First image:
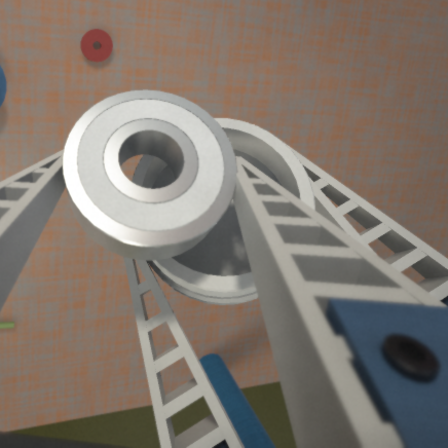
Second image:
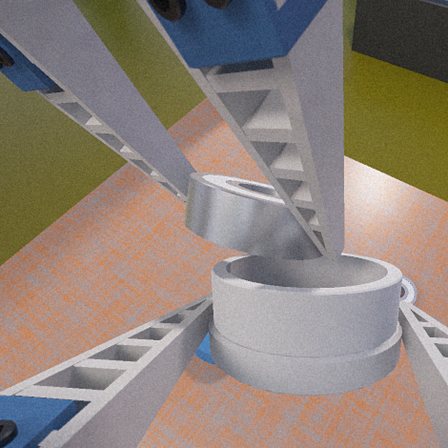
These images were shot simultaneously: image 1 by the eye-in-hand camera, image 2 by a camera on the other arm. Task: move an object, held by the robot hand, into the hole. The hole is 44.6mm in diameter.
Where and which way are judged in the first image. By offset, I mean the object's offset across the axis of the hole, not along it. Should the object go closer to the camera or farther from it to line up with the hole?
Closer
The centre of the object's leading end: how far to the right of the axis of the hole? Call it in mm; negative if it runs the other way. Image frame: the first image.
-20
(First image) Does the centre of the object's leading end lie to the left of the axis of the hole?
yes
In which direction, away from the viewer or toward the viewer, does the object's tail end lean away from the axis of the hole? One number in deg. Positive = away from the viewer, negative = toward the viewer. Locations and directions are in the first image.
1.4
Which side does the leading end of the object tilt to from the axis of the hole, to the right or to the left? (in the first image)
left
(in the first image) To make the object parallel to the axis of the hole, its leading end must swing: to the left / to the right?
right
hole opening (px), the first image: (217, 194)
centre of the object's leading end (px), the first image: (145, 180)
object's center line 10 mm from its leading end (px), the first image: (149, 164)
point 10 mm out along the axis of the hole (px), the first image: (218, 181)
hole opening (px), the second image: (306, 266)
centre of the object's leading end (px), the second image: (257, 234)
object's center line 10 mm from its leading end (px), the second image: (263, 202)
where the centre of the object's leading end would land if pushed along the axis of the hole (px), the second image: (257, 256)
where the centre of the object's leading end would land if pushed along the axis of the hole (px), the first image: (149, 189)
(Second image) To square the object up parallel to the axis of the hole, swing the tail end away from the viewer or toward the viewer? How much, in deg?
away, 6.1°
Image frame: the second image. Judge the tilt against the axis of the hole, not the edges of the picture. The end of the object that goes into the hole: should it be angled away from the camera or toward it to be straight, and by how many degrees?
Toward the camera, 6.1°
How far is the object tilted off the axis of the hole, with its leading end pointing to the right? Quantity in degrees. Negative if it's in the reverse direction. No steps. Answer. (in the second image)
-12.6
